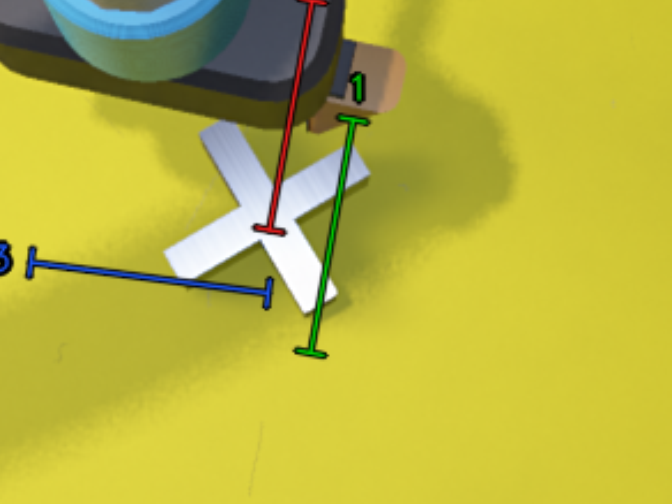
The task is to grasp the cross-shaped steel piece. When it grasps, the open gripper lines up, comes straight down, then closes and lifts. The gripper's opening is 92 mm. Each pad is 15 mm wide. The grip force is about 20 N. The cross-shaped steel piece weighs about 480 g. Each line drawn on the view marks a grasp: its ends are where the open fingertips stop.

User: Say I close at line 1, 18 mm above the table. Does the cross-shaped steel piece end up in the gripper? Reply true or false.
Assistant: true
